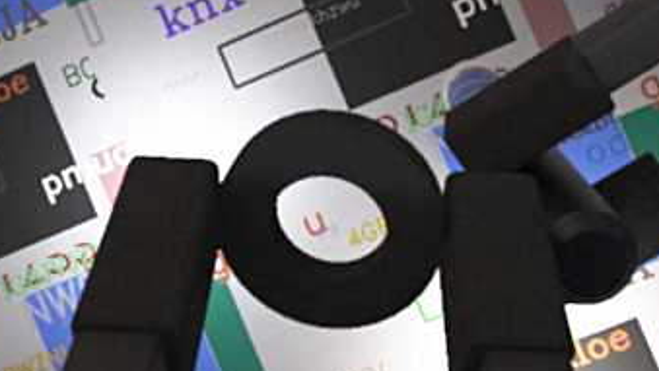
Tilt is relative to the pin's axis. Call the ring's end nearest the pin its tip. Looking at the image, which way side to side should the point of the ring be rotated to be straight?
Left
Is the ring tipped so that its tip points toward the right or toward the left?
Its tip points toward the right.
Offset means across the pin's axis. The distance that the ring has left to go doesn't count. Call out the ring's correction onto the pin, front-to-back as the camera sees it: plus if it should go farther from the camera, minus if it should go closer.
+19 mm
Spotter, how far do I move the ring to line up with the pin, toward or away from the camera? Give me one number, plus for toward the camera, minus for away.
-19 mm
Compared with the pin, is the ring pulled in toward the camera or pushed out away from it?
Pulled in
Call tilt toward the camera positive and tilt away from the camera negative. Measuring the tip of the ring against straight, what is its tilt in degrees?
+6°
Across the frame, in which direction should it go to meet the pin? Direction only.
right
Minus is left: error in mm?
-28 mm
